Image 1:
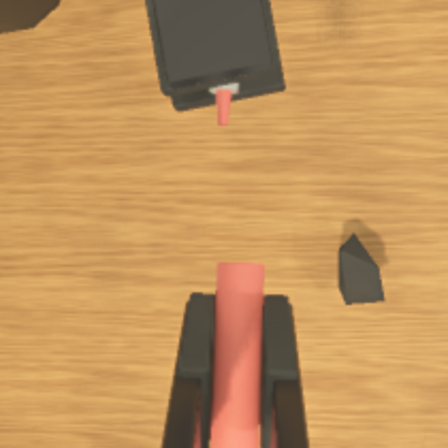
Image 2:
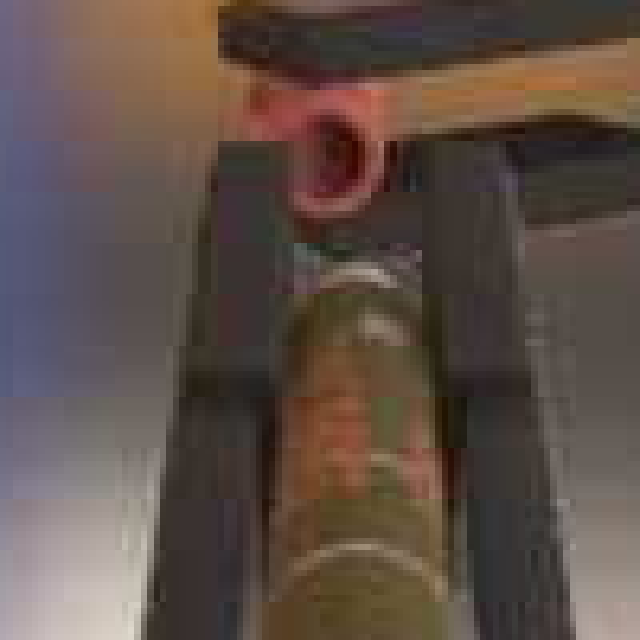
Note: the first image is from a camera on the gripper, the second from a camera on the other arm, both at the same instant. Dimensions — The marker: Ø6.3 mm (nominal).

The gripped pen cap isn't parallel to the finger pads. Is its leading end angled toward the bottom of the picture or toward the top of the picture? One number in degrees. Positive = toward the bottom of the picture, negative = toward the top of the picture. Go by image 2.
0
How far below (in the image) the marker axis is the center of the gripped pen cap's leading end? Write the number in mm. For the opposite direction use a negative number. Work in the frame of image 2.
-4.0
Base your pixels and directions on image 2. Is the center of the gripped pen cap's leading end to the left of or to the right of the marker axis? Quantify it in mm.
2.7 mm left
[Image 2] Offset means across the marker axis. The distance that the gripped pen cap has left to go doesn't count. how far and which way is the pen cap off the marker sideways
2.7 mm left
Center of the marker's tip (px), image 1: x=222, y=125
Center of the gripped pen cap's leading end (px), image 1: x=240, y=263
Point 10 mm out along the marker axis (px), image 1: x=221, y=175
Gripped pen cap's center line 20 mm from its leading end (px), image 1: x=237, y=364
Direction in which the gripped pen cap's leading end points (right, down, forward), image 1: [0.03, -1.00, 0.04]
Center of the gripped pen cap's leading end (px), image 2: x=324, y=158
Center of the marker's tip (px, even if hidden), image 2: x=358, y=282
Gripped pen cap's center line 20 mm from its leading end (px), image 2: x=326, y=118
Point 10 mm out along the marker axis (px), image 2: x=358, y=252
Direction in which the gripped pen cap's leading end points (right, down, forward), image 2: [0.00, 0.17, -0.99]
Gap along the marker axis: 27.1 mm
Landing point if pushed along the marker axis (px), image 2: x=320, y=227
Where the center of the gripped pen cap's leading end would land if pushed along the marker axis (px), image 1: x=244, y=128
